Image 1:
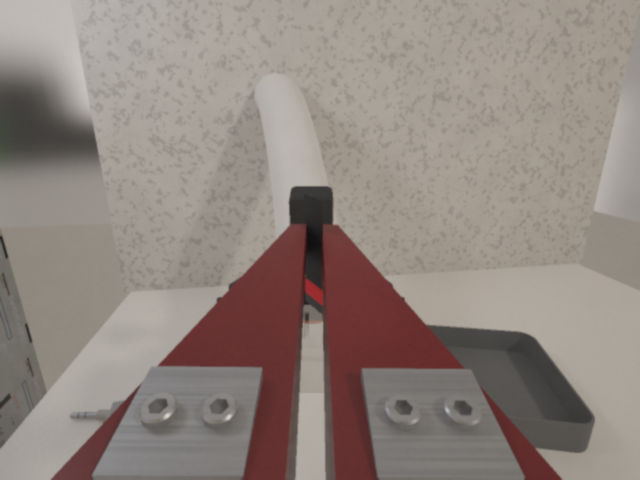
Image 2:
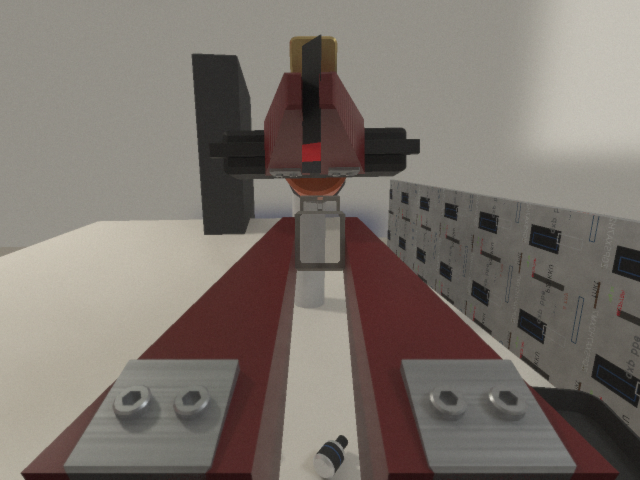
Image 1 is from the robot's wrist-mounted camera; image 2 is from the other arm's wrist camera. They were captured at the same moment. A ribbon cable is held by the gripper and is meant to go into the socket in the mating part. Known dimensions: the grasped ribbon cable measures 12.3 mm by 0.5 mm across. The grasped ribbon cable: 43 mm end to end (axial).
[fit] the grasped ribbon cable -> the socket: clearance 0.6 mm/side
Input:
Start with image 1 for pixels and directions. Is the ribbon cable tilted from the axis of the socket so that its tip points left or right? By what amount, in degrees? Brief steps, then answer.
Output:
Tip at (314, 307)
30 mm back along its center line: (313, 233)
If it were straight, that would be at (313, 238)
The difference has a component of 0.1 px left
At about 2.87 px/mm, that's 0.1 / 2.87 = 0.0 mm
Its rear end leans asin(0.0 / 30) = 0° that way
=> 0 deg
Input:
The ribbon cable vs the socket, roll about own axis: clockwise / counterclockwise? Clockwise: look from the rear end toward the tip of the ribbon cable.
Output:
Counterclockwise
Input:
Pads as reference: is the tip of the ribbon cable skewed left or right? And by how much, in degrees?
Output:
Right, 1 deg
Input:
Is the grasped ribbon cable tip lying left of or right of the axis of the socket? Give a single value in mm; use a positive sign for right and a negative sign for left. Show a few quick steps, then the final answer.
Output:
Tip at (314, 307), socket at (306, 323)
Gap along the axis ≈ 9.1 mm
Pushed straight in, it lands at (314, 325)
Its miss has a component of 7.8 px right
Scale that way ≈ 2.52 px/mm
Offset = 7.8 / 2.52 = 3.1 mm
=> 3.1
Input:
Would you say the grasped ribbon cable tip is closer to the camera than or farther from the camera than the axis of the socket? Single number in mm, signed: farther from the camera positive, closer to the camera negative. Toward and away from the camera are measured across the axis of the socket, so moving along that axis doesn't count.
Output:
-1.1
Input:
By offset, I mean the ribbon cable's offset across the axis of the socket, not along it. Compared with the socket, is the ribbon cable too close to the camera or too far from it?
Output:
Too close
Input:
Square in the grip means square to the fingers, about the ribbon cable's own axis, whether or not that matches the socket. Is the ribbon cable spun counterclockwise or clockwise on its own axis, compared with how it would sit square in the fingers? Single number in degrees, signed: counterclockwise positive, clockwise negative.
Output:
31
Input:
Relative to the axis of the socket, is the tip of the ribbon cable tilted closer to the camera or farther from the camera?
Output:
Closer
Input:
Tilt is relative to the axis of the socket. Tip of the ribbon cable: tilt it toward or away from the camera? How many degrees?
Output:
Away, 9°
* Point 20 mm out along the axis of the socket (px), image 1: (305, 282)
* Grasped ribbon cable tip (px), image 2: (311, 172)
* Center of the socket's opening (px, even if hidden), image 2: (319, 198)
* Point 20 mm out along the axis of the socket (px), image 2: (319, 140)
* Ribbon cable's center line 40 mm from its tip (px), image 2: (311, 50)
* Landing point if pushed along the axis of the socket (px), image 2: (311, 198)
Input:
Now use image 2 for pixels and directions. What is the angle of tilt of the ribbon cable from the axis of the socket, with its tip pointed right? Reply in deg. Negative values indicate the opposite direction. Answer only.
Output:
0
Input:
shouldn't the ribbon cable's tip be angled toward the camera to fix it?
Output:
yes
